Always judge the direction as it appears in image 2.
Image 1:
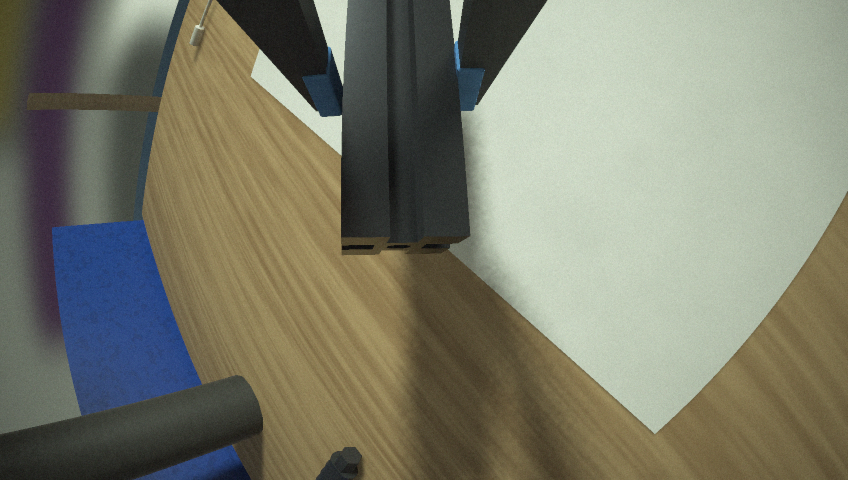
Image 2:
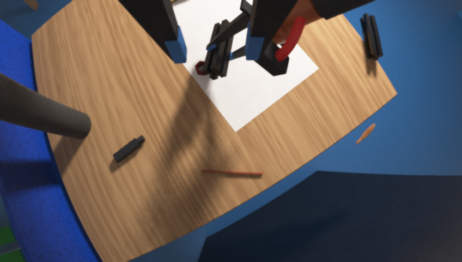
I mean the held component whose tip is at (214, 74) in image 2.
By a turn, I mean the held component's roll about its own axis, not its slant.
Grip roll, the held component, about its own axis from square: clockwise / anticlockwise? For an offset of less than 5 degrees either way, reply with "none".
Clockwise

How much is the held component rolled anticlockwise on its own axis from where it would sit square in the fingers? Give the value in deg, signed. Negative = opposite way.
-10
